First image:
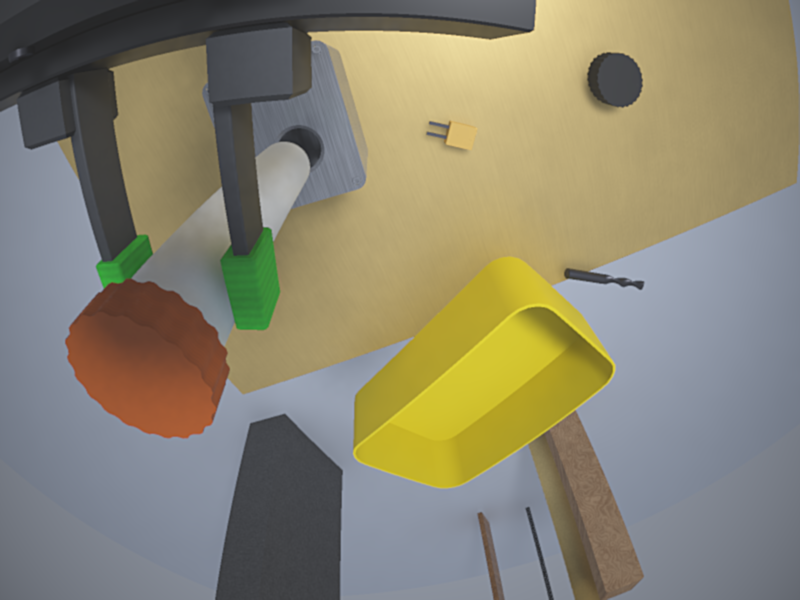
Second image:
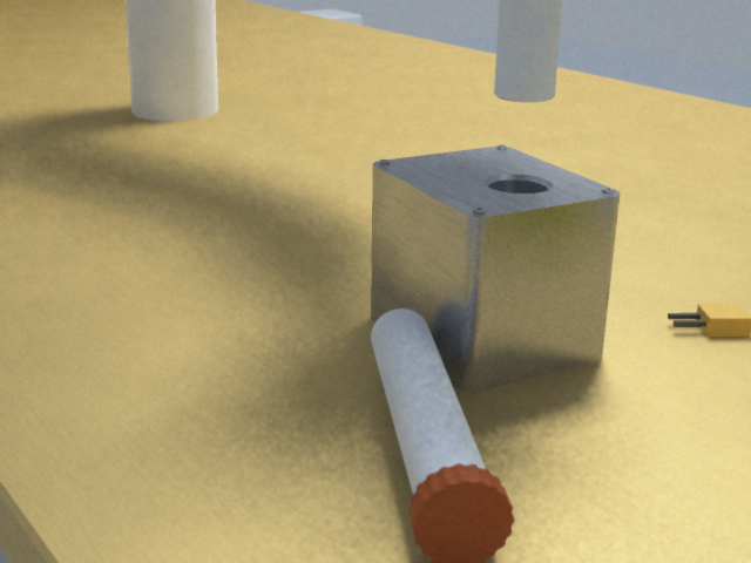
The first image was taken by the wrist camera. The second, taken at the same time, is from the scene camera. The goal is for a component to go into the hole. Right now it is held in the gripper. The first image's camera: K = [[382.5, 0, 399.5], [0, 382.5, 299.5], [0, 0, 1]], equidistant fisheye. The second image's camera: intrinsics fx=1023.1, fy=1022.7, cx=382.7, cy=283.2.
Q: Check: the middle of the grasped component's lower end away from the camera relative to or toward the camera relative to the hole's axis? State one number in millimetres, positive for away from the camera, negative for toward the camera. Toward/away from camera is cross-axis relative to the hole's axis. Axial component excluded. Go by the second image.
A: 0.0
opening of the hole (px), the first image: [298, 150]
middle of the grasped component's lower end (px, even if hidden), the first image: [284, 167]
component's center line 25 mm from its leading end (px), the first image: [271, 182]
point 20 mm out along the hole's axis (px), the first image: [291, 159]
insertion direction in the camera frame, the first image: [-0.06, -0.56, 0.82]
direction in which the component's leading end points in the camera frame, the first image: [-0.06, -0.56, 0.82]
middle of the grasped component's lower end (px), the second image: [524, 96]
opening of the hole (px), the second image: [518, 183]
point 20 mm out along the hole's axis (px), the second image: [521, 136]
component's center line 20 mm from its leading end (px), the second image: [527, 46]
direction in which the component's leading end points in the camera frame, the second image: [-0.02, 0.93, 0.38]
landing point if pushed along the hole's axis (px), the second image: [518, 183]
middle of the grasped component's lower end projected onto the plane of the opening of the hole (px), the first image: [298, 150]
